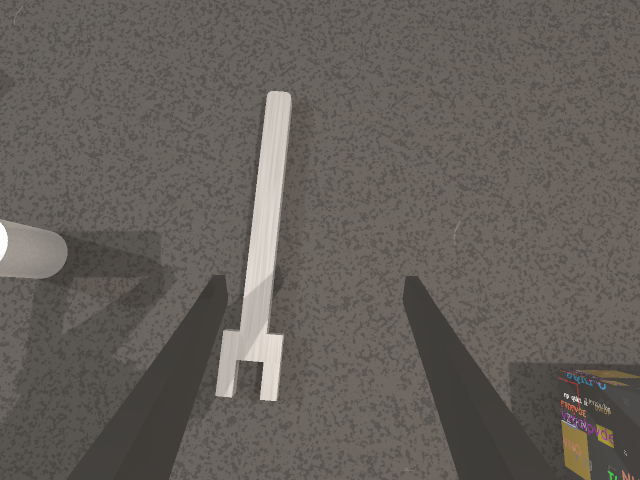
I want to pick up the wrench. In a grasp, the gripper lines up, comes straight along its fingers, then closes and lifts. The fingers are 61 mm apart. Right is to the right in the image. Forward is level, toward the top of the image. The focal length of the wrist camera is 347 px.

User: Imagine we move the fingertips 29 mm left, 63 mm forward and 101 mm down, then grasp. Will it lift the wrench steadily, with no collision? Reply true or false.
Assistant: true

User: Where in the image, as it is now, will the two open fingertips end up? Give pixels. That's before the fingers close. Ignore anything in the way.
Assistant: (224, 193) and (317, 194)

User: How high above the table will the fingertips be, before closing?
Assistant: 8 mm

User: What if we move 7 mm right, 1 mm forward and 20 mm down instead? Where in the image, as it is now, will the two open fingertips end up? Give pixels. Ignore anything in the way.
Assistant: (256, 284) and (407, 284)

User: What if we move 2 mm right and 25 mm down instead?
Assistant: (247, 288) and (394, 288)
